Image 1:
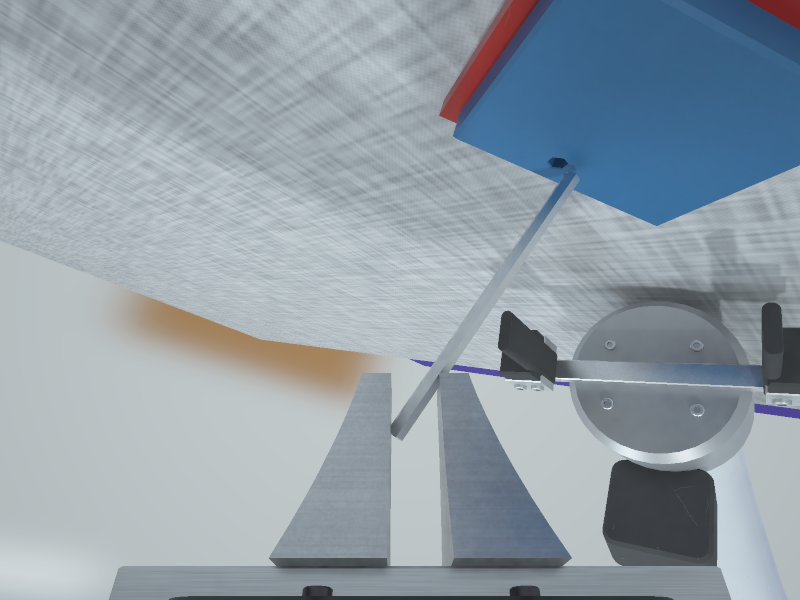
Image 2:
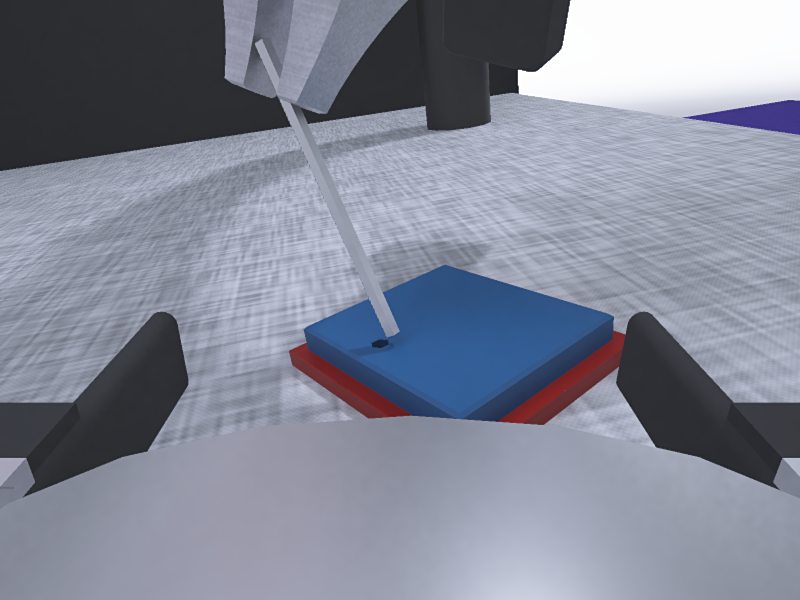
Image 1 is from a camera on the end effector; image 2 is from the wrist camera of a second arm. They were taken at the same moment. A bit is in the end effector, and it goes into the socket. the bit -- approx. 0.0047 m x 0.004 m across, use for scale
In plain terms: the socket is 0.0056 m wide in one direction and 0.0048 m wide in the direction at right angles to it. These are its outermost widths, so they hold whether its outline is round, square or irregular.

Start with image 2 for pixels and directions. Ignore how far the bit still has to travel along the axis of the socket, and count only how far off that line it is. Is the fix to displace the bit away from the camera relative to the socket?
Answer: Yes
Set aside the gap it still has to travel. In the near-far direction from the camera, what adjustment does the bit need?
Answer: Move it farther from the camera.
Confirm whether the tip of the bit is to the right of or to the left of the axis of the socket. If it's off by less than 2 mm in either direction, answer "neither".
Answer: right
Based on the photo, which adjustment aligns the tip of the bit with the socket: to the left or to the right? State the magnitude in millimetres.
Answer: 4 mm left
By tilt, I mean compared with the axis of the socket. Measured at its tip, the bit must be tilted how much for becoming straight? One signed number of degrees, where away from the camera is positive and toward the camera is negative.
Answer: +12.2°
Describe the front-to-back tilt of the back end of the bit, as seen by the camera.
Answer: Leaning away from the camera
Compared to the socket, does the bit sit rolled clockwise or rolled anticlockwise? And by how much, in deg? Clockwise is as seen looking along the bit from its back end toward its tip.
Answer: 5.3° anticlockwise
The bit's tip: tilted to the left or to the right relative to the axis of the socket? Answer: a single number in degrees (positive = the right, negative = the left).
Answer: 14.9
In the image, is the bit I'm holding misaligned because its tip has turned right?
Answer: Yes
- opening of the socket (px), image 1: [557, 163]
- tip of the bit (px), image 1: [572, 176]
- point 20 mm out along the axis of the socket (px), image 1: [542, 228]
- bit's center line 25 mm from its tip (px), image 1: [524, 246]
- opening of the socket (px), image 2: [379, 342]
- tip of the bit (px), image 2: [393, 334]
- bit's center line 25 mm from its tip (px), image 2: [357, 254]
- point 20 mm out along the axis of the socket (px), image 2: [369, 280]
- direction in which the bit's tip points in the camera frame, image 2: [0.39, 0.89, 0.22]
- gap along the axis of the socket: 3 mm
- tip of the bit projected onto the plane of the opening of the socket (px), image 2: [394, 344]
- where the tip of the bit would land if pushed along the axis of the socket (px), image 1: [574, 166]
